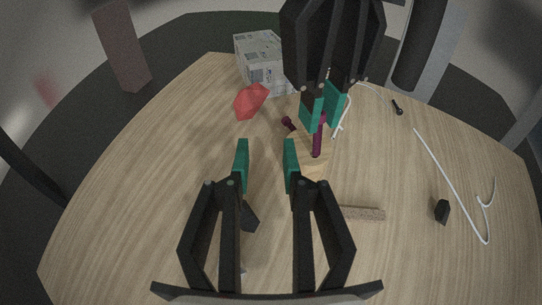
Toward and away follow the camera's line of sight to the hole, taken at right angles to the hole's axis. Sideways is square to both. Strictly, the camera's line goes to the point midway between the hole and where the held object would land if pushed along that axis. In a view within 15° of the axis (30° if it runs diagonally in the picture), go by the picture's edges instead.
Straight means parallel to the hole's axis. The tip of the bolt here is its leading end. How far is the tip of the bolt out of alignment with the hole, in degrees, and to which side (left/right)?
8.7 degrees, right

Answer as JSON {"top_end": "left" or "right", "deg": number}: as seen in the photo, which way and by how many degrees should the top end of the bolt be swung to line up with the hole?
{"top_end": "right", "deg": 8.7}

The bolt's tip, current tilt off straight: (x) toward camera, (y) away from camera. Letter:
x

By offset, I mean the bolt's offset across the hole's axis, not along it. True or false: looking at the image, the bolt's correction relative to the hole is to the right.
False

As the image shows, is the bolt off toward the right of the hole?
Yes

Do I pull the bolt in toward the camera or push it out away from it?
Push it out away from the camera, 2.5 mm.

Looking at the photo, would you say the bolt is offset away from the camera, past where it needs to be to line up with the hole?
No
